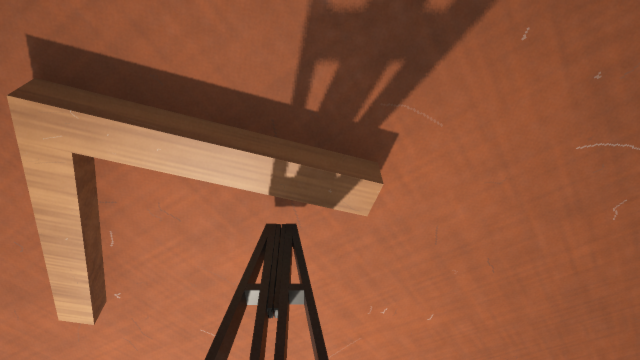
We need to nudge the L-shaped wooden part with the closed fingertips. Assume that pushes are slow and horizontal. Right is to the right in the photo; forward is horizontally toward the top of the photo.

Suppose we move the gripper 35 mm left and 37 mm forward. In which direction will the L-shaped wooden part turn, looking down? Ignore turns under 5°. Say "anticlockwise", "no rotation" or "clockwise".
anticlockwise
